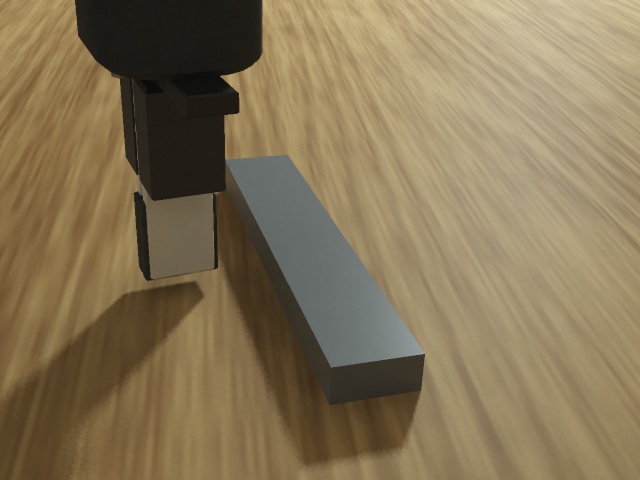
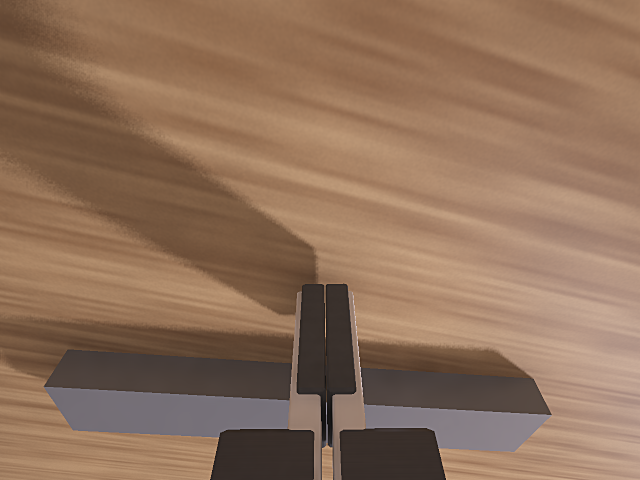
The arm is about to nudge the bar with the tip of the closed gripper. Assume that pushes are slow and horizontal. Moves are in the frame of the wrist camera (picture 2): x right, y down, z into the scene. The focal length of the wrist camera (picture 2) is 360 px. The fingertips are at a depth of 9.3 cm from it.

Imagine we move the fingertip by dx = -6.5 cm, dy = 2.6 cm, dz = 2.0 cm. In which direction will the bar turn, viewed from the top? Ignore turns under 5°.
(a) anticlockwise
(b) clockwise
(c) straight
a
